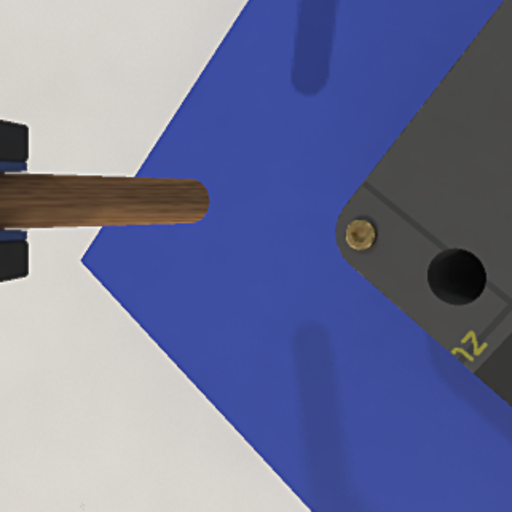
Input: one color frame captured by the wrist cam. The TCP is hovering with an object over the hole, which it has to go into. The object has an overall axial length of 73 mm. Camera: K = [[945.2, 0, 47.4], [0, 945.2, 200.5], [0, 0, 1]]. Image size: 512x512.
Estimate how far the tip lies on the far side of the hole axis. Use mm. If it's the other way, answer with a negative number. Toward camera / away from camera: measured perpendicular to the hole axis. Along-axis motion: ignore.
41.8

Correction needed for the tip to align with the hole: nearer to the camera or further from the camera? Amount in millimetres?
41.8 mm nearer
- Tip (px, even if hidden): (193, 200)
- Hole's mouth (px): (456, 276)
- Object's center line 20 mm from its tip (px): (126, 200)
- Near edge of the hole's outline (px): (486, 275)
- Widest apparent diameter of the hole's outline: 60 px
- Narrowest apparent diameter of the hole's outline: 56 px
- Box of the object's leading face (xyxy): [178, 184, 207, 217]
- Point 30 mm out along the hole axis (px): (380, 290)
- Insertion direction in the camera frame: [0.65, 0.00, 0.76]
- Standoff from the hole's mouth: 7.0 mm
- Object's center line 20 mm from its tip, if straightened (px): (126, 200)
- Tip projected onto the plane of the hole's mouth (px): (213, 200)
